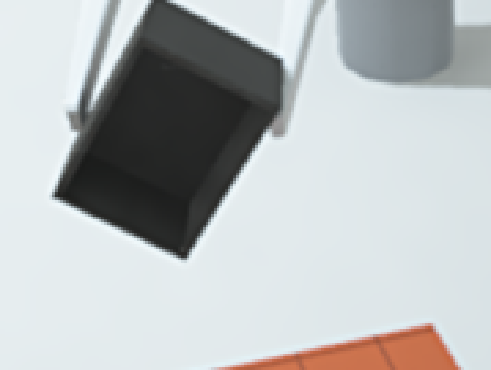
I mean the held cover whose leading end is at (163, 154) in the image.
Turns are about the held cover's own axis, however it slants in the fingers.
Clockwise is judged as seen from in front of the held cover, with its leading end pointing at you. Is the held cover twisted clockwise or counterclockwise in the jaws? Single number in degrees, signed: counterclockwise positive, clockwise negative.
-30.2
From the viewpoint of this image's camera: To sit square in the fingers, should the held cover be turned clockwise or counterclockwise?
counterclockwise
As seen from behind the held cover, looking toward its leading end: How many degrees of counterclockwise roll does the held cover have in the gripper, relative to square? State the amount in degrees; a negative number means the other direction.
30.2
